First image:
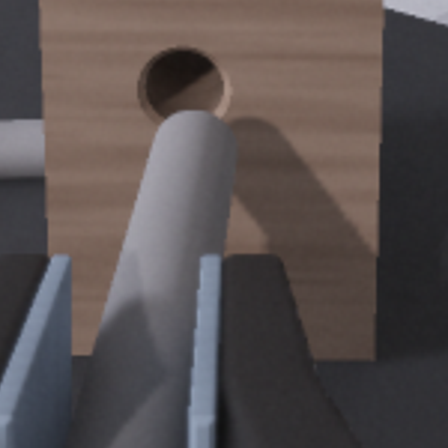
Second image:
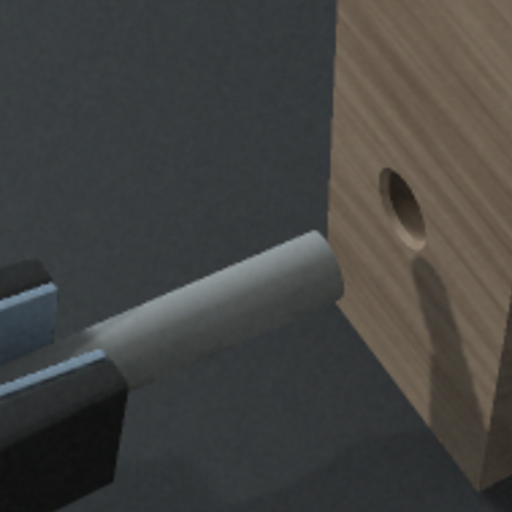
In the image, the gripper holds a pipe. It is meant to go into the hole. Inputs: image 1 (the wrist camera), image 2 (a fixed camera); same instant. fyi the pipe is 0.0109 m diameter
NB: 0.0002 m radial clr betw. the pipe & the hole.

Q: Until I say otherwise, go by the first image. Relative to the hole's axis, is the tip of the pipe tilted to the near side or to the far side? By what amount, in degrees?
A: 0.5° to the near side

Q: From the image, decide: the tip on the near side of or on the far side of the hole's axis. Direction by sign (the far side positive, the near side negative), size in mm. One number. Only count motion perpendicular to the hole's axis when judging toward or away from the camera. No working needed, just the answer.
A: 0.5

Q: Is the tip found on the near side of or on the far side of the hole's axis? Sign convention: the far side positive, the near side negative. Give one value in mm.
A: 0.5

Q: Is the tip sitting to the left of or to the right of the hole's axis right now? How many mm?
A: 2.7 mm right

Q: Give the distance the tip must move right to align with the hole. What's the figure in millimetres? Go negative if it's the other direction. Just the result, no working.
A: -2.7
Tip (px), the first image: (195, 149)
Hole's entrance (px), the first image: (184, 90)
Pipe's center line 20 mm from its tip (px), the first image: (176, 239)
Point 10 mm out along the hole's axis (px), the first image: (178, 124)
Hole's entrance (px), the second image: (402, 209)
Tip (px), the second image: (326, 265)
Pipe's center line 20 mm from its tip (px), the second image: (208, 316)
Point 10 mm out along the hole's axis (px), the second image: (346, 236)
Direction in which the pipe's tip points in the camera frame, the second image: [0.88, -0.42, 0.23]
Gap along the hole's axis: 15.1 mm
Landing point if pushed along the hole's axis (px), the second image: (410, 224)
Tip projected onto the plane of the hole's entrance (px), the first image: (202, 96)
